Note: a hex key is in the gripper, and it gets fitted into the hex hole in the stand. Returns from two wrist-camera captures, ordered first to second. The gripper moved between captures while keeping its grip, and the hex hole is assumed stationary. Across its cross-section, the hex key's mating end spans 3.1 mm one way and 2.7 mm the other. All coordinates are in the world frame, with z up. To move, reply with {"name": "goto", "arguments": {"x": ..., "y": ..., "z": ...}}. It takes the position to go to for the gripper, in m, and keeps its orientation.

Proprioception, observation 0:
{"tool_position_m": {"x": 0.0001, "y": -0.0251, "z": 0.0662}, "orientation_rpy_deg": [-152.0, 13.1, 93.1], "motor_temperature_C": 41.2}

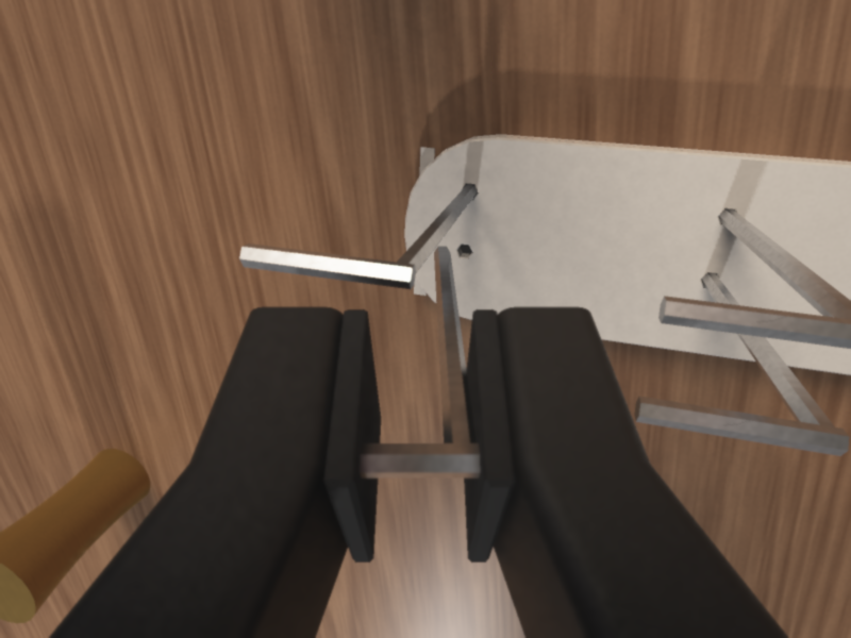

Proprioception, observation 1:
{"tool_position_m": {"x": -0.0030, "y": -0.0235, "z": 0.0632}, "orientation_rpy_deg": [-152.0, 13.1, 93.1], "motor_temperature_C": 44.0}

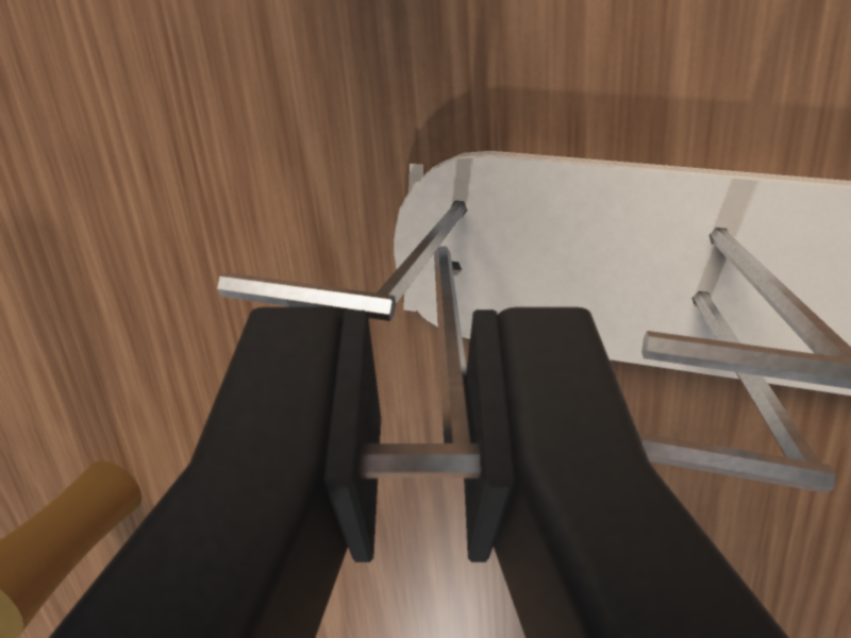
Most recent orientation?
[-152.0, 13.1, 93.1]
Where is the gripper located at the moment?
{"x": -0.0030, "y": -0.0235, "z": 0.0632}
